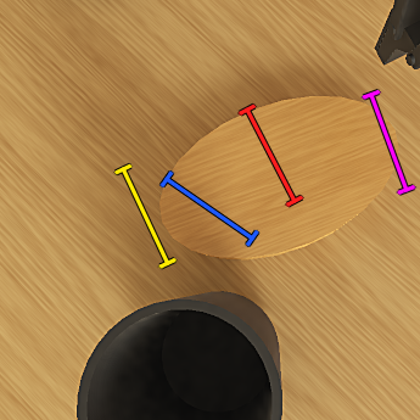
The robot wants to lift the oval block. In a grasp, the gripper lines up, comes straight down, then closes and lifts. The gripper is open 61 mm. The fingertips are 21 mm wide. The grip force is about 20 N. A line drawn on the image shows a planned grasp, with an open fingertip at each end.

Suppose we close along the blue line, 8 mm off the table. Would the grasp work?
No.
